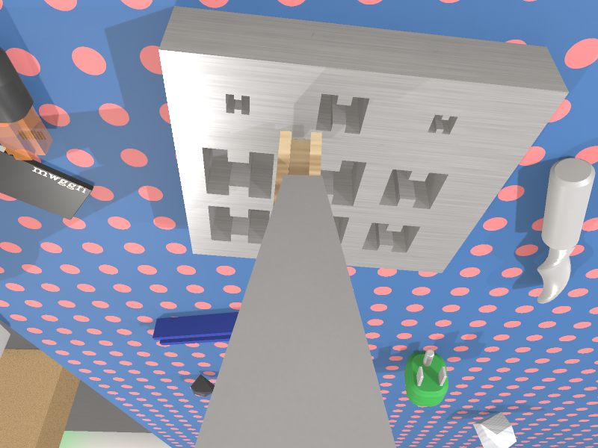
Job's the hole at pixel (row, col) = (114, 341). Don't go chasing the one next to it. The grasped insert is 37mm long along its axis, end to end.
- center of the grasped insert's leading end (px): x=301, y=144
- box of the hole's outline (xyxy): [315, 94, 368, 133]
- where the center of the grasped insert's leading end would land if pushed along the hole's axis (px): x=301, y=134

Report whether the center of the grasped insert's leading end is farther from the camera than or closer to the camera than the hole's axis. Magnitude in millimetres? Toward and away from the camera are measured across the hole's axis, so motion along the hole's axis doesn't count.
farther, 6 mm

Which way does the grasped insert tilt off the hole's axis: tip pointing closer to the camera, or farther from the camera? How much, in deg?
closer, 3°
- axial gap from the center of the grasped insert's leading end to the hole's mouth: 4 mm
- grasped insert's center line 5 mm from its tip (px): x=300, y=159

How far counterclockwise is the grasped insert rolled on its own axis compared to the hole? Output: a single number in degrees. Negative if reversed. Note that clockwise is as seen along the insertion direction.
5

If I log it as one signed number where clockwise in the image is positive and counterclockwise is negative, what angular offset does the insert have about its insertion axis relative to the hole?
-5°
